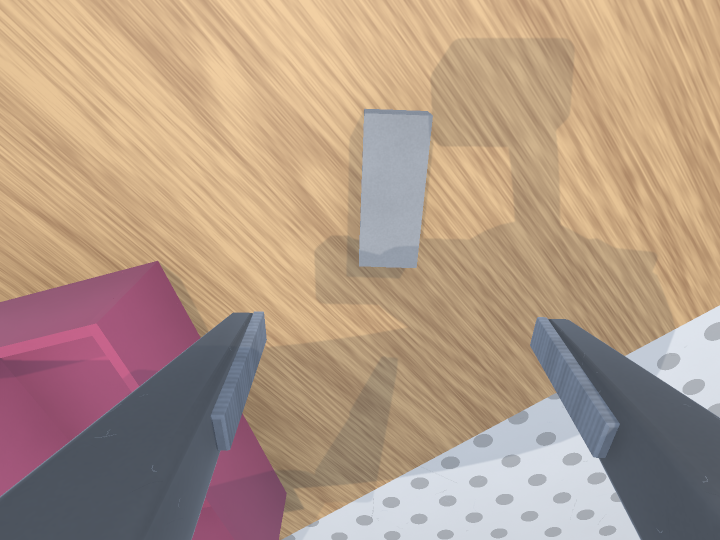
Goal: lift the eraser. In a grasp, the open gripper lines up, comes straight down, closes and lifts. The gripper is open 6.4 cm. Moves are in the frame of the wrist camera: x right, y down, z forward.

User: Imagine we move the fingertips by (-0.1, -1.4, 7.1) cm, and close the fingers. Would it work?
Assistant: No.

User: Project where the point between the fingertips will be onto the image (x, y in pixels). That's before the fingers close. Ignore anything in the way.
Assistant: (380, 269)

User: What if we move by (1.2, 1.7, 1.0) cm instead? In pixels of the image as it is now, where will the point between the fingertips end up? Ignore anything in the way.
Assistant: (442, 387)

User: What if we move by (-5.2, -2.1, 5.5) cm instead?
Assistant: (244, 251)

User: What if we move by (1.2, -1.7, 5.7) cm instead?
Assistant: (416, 262)
